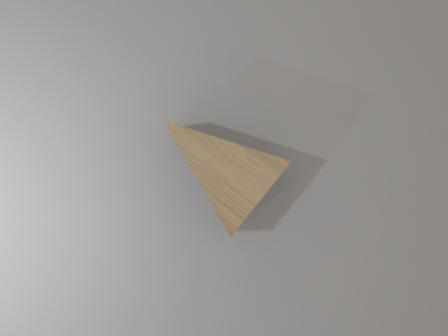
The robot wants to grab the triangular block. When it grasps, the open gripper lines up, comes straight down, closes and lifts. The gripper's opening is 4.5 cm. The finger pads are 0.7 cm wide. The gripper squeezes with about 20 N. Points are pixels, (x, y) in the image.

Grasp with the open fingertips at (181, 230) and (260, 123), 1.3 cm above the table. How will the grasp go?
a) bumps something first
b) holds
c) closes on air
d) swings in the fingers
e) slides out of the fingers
b
